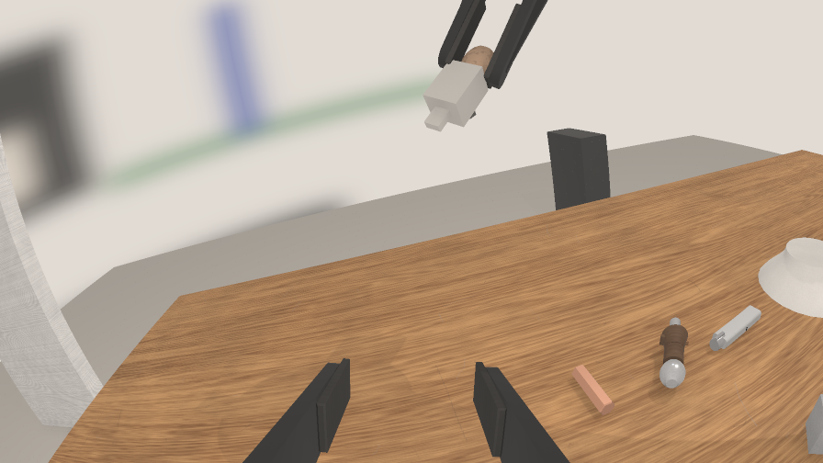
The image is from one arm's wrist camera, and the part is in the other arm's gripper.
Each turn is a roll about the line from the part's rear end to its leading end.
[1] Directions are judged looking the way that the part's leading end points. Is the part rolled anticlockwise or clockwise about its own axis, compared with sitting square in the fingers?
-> Clockwise
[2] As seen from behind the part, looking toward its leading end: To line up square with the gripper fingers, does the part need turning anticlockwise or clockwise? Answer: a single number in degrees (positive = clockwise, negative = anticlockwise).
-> -16
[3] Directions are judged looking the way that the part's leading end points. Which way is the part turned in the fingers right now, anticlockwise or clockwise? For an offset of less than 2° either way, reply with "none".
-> Clockwise
